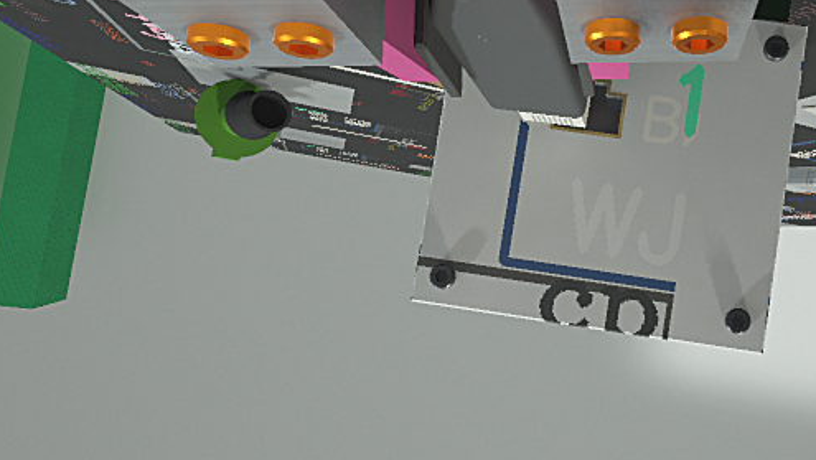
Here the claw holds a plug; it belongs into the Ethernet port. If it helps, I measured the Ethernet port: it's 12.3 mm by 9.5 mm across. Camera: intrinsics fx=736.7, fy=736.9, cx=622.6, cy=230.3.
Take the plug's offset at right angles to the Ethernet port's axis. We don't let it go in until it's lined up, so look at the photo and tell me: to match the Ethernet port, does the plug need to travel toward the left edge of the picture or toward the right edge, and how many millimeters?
Toward the right edge, 5.4 mm

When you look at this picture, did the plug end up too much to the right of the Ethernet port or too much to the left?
left

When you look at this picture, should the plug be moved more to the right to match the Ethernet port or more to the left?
right

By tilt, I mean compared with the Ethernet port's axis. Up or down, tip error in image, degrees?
Down 8°

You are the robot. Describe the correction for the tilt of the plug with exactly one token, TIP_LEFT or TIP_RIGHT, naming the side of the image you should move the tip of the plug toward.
TIP_LEFT

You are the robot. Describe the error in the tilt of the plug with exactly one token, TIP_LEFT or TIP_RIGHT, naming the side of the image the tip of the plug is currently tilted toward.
TIP_RIGHT
